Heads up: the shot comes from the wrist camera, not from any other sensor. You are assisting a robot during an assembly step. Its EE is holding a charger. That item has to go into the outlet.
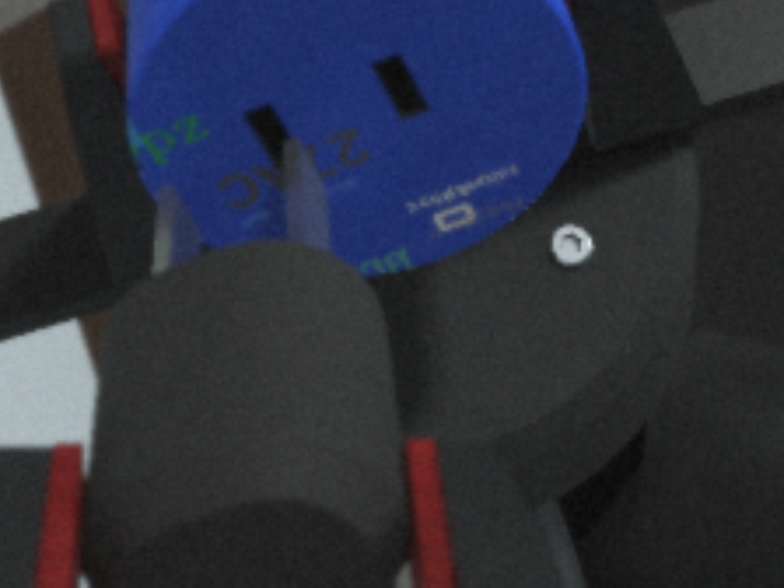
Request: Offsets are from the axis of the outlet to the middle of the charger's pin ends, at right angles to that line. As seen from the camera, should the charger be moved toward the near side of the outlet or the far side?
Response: near
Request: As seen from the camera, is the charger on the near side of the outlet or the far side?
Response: far
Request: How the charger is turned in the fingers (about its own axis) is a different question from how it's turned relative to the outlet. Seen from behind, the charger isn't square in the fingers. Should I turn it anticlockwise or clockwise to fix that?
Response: clockwise
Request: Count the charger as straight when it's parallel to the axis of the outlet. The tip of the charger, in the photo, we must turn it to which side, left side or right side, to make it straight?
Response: left
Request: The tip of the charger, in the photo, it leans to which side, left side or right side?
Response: right
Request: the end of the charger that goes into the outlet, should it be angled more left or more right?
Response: left
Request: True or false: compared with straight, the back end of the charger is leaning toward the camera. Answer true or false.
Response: true
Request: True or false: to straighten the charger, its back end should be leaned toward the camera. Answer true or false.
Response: false
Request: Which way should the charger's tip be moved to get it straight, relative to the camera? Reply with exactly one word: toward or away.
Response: toward
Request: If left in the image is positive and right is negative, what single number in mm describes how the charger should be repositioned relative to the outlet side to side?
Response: -9.5 mm
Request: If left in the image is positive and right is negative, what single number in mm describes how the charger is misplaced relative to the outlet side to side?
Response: +9.5 mm
